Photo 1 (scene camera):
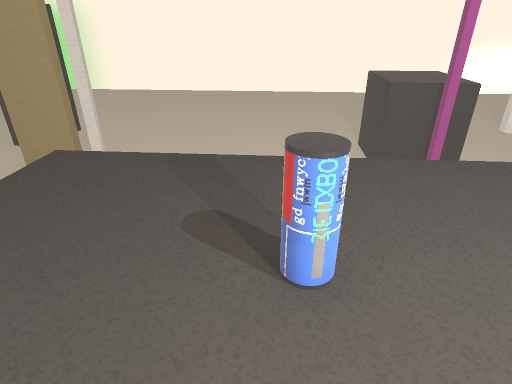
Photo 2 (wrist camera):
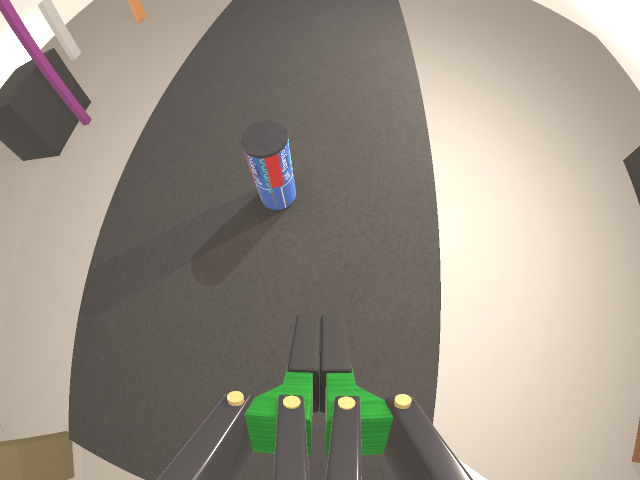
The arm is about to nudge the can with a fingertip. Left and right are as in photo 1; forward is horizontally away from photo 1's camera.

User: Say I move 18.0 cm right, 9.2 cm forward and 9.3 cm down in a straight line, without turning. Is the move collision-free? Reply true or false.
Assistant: true
